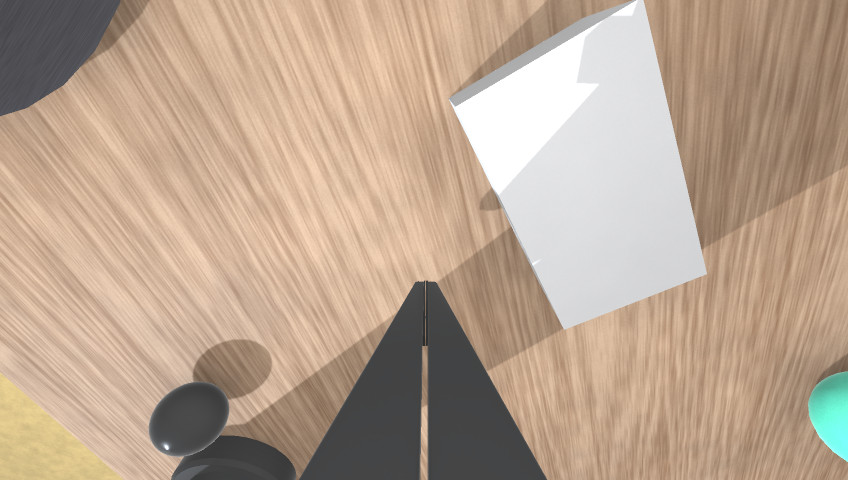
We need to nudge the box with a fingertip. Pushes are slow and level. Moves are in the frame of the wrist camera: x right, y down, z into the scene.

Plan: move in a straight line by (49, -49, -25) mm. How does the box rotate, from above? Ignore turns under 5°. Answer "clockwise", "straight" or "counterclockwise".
clockwise
